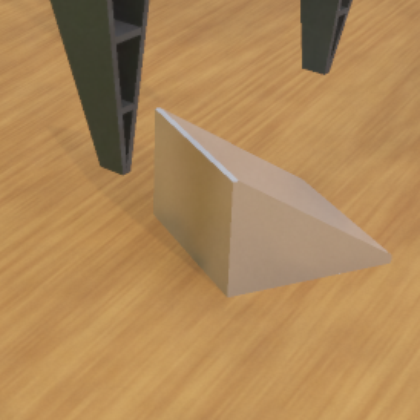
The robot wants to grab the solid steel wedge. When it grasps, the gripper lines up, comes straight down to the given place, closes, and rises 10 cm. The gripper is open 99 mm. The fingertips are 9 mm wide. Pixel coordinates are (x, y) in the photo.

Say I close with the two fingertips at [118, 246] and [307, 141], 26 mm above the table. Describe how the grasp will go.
It slips out of the fingers as they lift.
